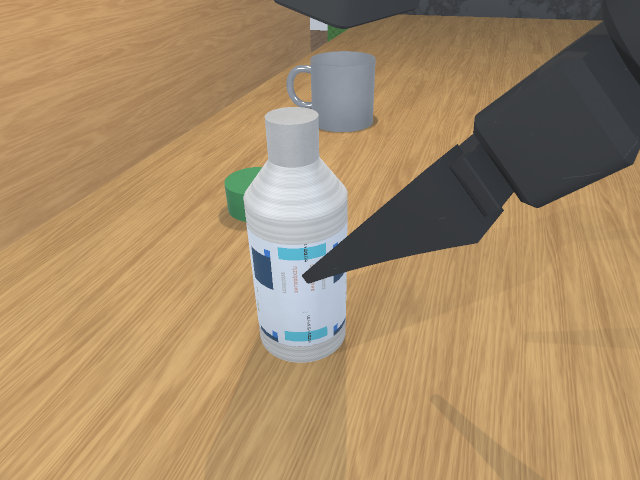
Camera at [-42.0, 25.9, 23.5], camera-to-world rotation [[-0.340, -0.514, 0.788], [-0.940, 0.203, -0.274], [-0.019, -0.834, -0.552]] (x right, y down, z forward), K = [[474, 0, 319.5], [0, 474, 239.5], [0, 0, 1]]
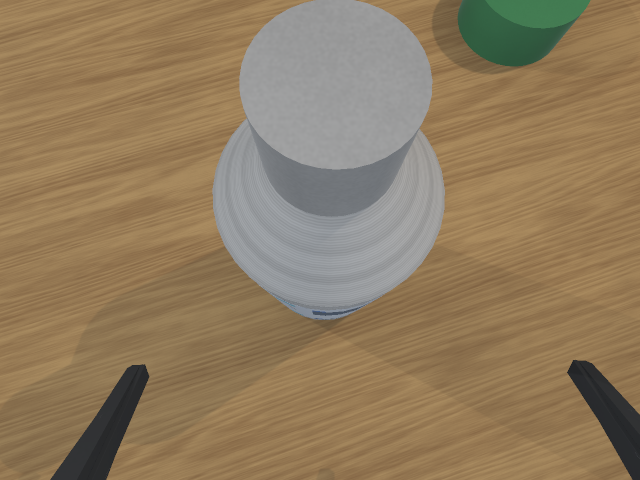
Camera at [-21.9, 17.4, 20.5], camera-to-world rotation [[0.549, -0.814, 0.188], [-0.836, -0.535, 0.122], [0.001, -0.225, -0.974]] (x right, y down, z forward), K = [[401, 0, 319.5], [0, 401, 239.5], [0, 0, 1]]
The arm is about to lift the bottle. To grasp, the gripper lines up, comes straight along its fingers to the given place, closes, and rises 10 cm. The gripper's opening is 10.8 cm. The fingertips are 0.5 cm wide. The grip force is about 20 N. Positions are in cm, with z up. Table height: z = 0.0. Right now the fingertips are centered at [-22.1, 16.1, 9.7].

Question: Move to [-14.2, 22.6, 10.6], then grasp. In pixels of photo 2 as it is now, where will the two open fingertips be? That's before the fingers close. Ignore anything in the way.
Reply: [130, 7] and [499, 5]

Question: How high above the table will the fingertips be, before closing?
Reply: 10.6 cm

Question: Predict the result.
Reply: It's held firmly, and lifts cleanly.

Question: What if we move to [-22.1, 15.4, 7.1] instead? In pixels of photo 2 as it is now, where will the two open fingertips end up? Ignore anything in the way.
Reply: [200, 375] and [538, 371]

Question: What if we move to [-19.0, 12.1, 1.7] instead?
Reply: [334, 344] and [571, 342]
